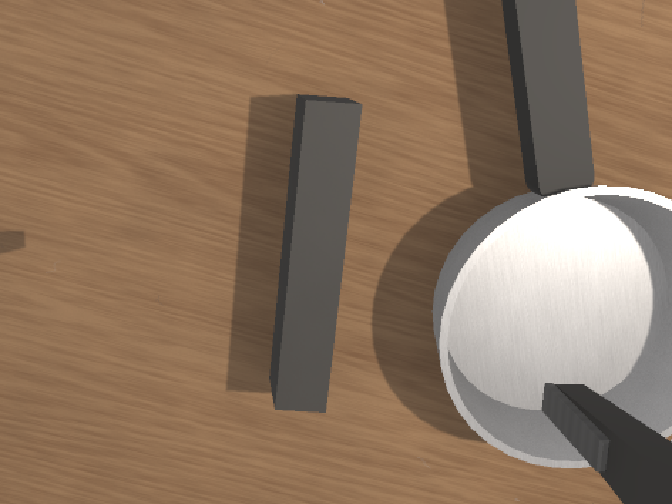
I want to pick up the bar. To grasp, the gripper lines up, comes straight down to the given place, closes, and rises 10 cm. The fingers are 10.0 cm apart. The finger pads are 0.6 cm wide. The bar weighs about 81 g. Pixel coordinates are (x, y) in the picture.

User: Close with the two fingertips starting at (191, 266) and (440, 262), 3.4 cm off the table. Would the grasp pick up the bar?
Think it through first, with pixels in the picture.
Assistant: Way in: clear.
Between the pads: nothing. They close 0.2 cm short of it.
Answer: No.
